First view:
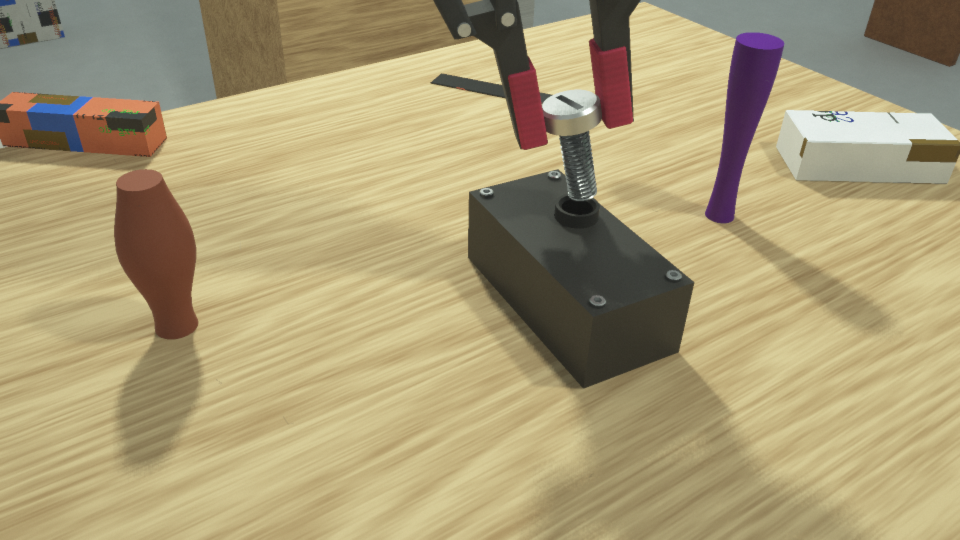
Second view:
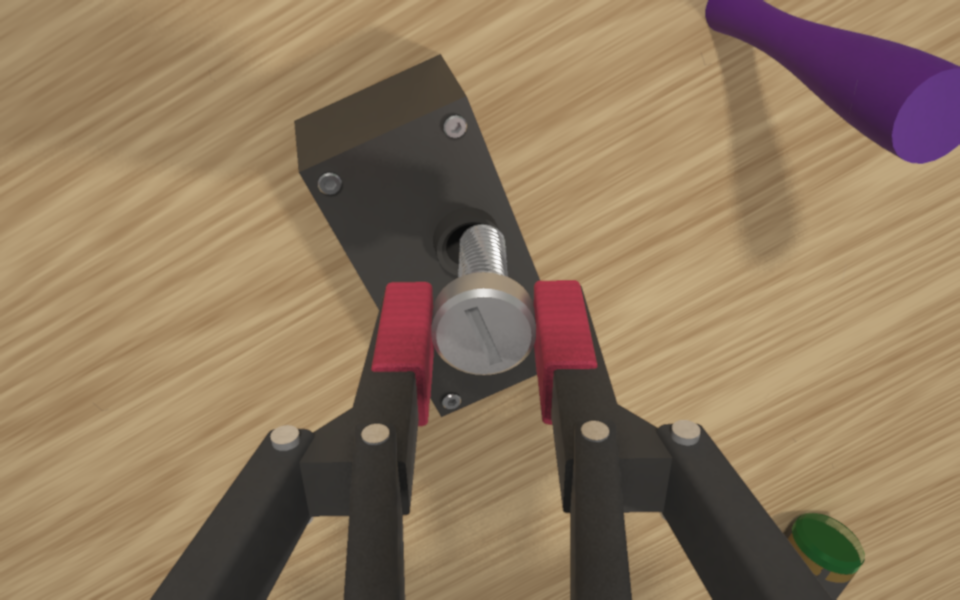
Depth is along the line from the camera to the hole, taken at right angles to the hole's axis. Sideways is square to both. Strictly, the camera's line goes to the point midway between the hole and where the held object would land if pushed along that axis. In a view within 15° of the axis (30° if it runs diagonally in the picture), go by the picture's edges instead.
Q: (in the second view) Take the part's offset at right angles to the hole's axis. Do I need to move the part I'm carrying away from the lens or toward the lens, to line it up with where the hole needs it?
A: I need to move it away from the lens.
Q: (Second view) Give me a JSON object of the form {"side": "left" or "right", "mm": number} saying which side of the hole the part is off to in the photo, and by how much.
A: {"side": "right", "mm": 3}
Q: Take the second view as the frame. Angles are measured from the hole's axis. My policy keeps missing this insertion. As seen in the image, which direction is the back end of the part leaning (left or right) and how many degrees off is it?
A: Left, 11 degrees
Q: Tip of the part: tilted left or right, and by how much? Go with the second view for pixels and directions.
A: Right by 11°
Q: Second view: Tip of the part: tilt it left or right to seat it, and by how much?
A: Left by 11°
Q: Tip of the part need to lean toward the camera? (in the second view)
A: Yes
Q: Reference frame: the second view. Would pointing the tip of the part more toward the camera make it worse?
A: No
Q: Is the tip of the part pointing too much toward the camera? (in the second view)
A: No
